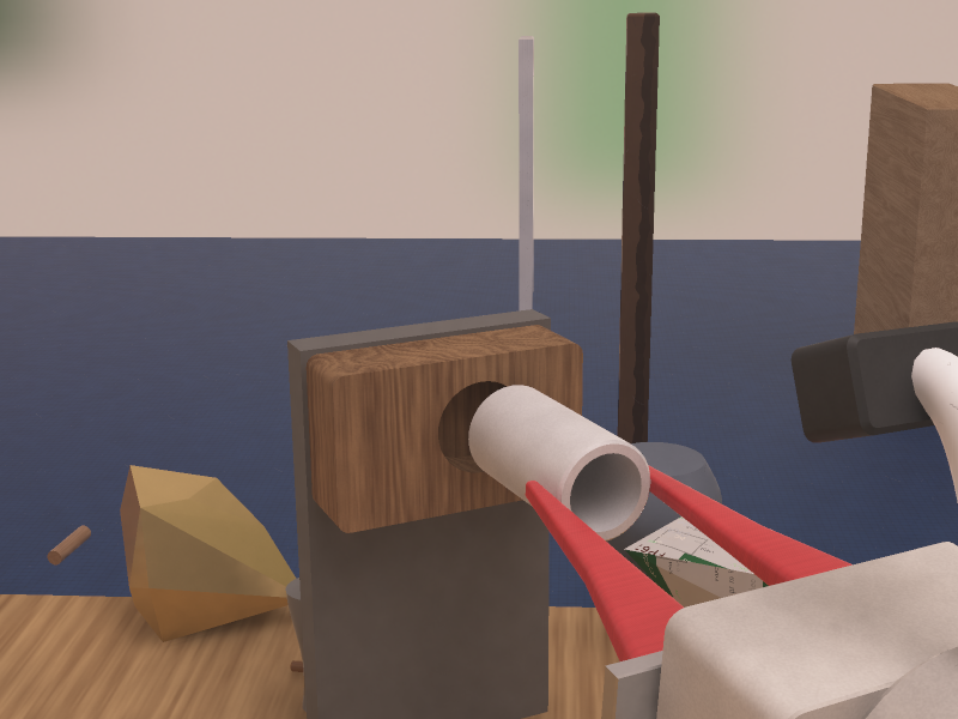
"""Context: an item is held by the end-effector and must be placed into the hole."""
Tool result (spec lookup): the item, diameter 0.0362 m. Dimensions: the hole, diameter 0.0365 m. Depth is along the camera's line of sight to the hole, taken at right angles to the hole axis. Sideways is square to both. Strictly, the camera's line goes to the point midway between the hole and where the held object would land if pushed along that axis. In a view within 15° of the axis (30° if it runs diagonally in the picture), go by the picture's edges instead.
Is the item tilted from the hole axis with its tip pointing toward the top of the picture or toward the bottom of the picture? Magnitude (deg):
0.8 degrees down
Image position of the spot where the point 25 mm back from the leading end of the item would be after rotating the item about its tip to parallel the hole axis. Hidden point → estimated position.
[542, 452]
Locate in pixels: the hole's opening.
[482, 427]
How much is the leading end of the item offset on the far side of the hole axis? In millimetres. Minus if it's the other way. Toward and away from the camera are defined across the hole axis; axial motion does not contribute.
4.8
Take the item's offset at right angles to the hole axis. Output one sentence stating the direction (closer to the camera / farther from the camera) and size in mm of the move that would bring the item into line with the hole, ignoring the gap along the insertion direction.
Move it 4.8 mm closer to the camera.
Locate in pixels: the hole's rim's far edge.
[515, 450]
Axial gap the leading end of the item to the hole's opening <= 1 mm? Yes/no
No
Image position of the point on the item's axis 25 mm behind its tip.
[544, 452]
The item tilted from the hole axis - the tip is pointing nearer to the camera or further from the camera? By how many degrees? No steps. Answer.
0.8 degrees nearer
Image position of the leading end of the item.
[512, 431]
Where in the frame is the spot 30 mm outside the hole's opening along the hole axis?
[517, 452]
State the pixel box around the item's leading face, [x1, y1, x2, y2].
[468, 385, 554, 477]
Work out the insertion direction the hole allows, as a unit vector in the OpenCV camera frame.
[-0.42, -0.26, 0.87]
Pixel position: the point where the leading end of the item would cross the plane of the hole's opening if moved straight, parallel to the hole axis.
[498, 422]
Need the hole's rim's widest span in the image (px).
96
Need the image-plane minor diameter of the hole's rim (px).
81
